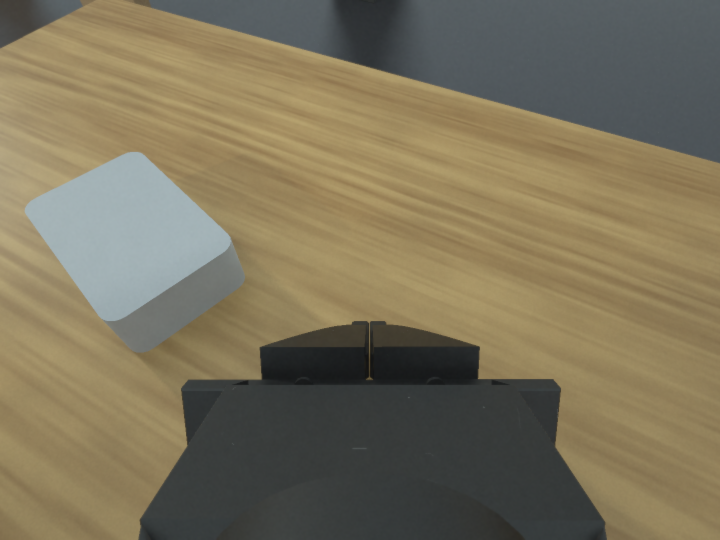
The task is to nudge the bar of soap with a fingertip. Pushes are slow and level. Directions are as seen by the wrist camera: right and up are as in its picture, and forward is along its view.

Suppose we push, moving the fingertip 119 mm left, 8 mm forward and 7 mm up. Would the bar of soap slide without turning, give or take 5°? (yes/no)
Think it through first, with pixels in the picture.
The push goes from (369, 332) to (84, 312).
In the picture, it goes mostly left.
The center of mass is at (137, 243). Projected to the push's height, it's at (141, 249).
The push's line passes below the center of mass.
Pushing left, below the center of mass, turns it clockwise.
Answer: no

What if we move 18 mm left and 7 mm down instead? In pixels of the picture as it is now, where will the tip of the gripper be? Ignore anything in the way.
(325, 348)

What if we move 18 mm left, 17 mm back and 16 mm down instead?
(320, 383)
